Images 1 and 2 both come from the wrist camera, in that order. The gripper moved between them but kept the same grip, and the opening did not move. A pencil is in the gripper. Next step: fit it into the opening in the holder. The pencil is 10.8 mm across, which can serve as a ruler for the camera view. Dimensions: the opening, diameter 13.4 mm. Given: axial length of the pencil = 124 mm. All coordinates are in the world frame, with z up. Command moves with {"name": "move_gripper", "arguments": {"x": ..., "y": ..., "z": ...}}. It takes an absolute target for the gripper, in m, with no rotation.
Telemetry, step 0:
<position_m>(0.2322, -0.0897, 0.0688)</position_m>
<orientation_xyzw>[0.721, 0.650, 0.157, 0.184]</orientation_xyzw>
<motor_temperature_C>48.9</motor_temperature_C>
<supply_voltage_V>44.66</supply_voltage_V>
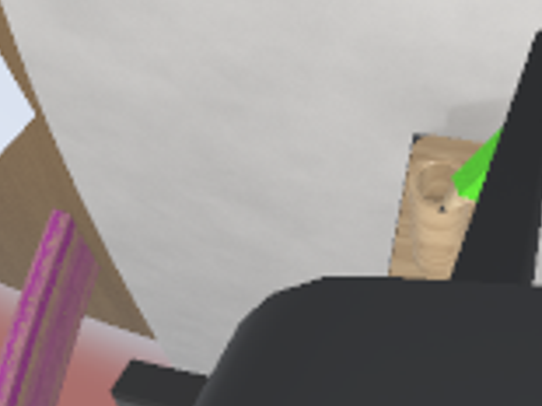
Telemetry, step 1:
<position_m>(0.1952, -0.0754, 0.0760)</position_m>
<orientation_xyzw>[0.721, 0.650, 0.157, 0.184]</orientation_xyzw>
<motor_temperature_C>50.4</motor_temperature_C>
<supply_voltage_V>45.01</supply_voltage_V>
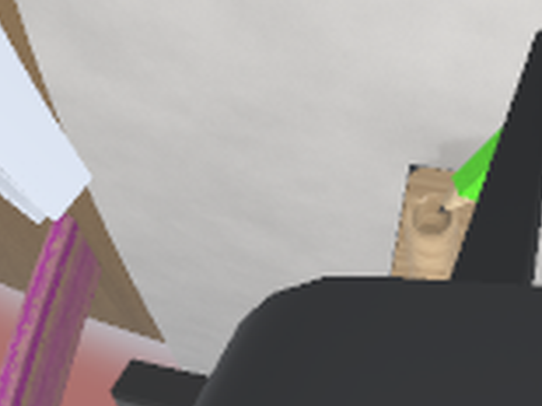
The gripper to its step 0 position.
{"name": "move_gripper", "arguments": {"x": 0.2322, "y": -0.0897, "z": 0.0688}}
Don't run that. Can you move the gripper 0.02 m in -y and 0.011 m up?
{"name": "move_gripper", "arguments": {"x": 0.1952, "y": -0.0954, "z": 0.0870}}
